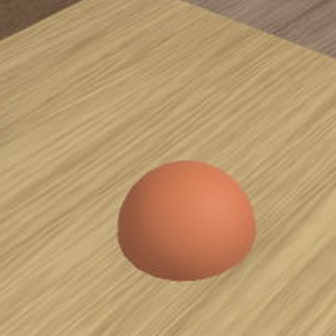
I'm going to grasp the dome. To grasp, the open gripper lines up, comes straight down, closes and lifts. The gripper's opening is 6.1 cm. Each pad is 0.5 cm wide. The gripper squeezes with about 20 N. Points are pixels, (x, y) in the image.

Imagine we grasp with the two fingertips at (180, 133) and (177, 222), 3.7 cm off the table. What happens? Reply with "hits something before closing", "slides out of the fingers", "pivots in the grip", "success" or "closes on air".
closes on air
